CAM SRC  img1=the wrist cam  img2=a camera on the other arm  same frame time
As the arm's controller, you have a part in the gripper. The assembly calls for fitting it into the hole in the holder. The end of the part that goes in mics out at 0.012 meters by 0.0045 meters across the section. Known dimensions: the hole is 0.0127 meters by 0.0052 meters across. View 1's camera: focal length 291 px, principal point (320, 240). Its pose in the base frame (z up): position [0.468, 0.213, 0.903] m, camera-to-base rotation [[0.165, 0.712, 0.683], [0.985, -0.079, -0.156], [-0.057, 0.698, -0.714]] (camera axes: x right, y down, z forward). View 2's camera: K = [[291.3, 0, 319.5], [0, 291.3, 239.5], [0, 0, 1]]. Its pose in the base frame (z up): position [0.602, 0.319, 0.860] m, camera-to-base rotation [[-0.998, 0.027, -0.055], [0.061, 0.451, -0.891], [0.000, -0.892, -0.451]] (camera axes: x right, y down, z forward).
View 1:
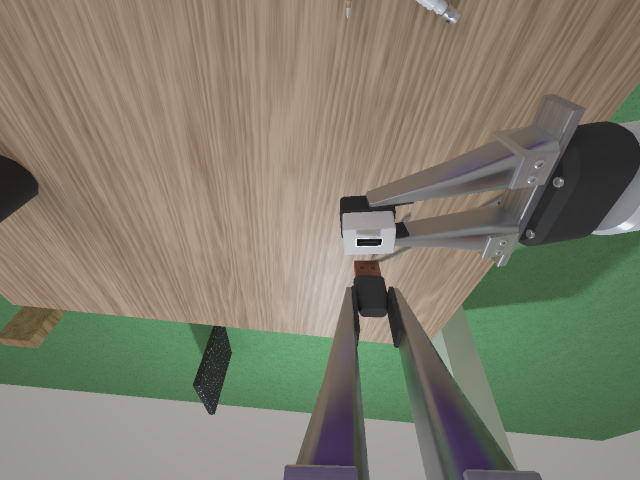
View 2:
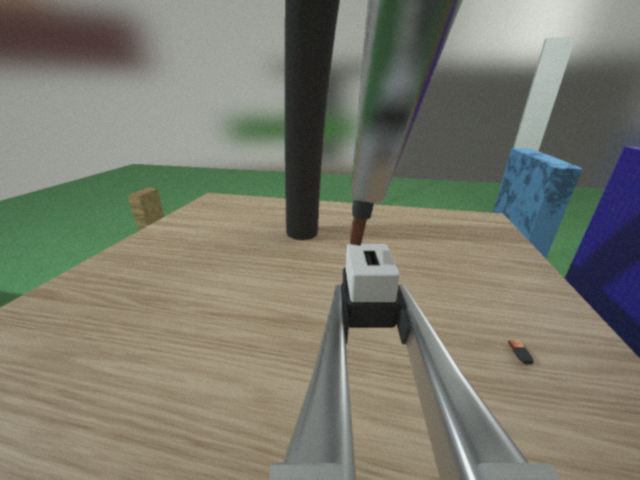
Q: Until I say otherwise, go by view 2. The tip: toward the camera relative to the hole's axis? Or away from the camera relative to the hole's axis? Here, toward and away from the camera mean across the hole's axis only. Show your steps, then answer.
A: View 2: tip at (355, 238), hole at (371, 257)
View 1: tip at (365, 263), hole at (369, 242)
Let g be the gap along the axis, d the offset away from view 2's camera, and s the offset to the right in view 2
s ≈ -7.1 mm
In view 2 it looks 7.3 mm out along the axis: 0.87 g + 0.5 d + 0.02 s = 7.3
In view 1 it looks -2.5 mm across the axis (right is positive): -0.97 d + 0.24 s = -2.5
Solving: g = 8.1 mm, d = 0.8 mm
=> away
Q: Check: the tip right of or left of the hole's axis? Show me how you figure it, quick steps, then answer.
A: Tip at (355, 238), hole at (371, 257)
Gap along the axis ≈ 8.1 mm
Pushed straight in, it lands at (354, 255)
Its miss has a component of 17.1 px left
Scale that way ≈ 2.39 px/mm
Offset = 17.1 / 2.39 = 7.2 mm
=> left
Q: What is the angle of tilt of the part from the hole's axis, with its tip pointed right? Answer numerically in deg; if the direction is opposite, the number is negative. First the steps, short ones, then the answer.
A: Tip at (355, 238)
10 mm back along its center line: (360, 216)
If it were straight, that would be at (356, 216)
The difference has a component of 3.3 px right
At about 2.53 px/mm, that's 3.3 / 2.53 = 1.3 mm
Its rear end leans asin(1.3 / 10) = 7° that way, so its tip points left
=> -7
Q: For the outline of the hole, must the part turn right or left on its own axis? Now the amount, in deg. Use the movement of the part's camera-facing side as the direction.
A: right, 6°
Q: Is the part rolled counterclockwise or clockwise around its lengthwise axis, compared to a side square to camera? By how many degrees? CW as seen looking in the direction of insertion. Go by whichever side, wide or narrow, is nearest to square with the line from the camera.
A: counterclockwise, 5°
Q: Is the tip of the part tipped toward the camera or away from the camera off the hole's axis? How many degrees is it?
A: away, 2°
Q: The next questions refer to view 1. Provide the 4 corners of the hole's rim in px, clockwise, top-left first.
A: (356, 239), (381, 238), (381, 245), (356, 246)
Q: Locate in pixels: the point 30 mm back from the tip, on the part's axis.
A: (373, 310)
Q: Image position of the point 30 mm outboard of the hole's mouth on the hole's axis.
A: (373, 291)
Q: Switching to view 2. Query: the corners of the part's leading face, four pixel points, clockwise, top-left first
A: (350, 231), (360, 232), (360, 246), (349, 244)
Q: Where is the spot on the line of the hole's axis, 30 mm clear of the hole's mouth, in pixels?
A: (377, 188)
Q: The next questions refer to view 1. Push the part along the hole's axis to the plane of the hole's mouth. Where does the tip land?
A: (364, 251)
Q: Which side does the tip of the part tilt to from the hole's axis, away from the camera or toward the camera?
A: away
